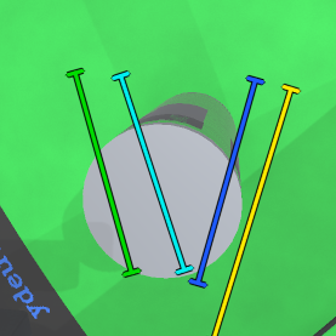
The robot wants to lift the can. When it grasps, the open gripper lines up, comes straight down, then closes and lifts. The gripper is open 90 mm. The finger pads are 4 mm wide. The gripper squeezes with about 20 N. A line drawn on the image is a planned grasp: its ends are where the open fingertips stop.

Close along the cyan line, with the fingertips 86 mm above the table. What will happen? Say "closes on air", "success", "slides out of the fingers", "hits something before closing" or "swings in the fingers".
success
